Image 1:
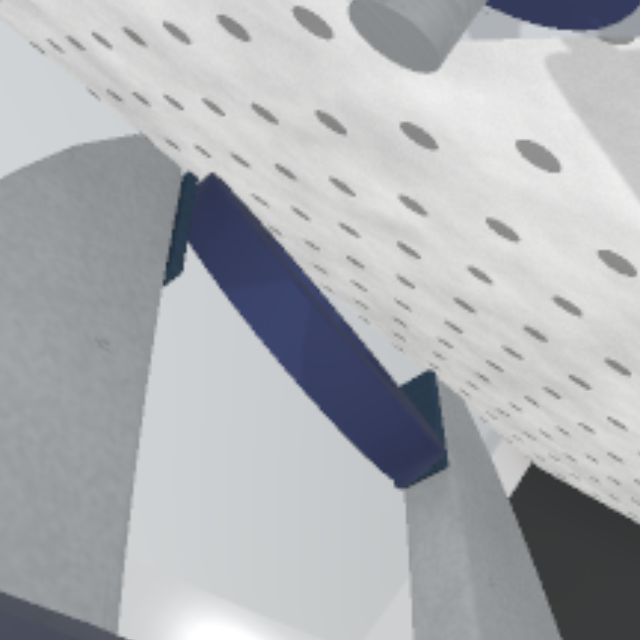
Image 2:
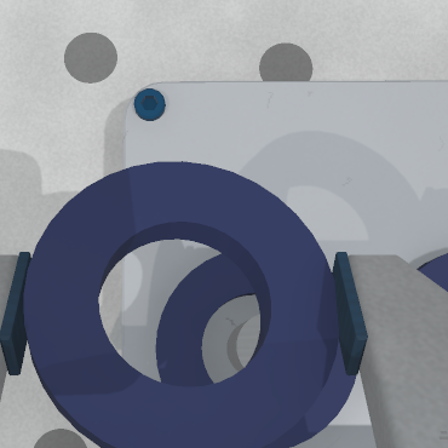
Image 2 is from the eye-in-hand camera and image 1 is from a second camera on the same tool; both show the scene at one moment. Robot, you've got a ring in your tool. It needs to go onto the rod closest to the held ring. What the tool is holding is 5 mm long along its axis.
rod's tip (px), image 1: [393, 37]
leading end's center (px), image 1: [331, 311]
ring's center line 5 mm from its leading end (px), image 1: [295, 341]
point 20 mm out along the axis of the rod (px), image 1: [278, 195]
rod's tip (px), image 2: [270, 346]
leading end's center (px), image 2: [179, 314]
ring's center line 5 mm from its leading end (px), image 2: [185, 301]
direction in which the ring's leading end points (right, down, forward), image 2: [-0.15, 0.38, 0.92]
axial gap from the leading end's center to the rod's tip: 25.0 mm
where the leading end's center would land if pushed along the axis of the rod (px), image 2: [180, 323]
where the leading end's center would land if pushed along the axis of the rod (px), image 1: [456, 127]
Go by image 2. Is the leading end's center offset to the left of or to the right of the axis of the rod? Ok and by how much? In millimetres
left, 14.6 mm
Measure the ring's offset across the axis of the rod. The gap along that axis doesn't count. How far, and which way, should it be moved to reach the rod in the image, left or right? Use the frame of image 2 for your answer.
14.6 mm right
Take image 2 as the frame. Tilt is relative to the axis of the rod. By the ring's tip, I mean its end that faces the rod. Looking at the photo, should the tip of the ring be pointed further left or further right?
It should be pointed further right.
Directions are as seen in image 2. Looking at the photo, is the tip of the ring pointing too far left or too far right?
It's pointing too far left.
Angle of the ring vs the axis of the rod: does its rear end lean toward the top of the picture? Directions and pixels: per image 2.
yes
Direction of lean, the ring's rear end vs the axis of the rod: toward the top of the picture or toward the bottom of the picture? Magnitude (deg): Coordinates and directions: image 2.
up, 15 degrees
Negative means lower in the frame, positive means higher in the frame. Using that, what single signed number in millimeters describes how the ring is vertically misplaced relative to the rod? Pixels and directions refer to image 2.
+3.6 mm
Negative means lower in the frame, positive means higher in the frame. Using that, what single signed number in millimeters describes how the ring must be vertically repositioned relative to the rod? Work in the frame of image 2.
-3.6 mm
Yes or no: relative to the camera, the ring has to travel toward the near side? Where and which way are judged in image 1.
Yes
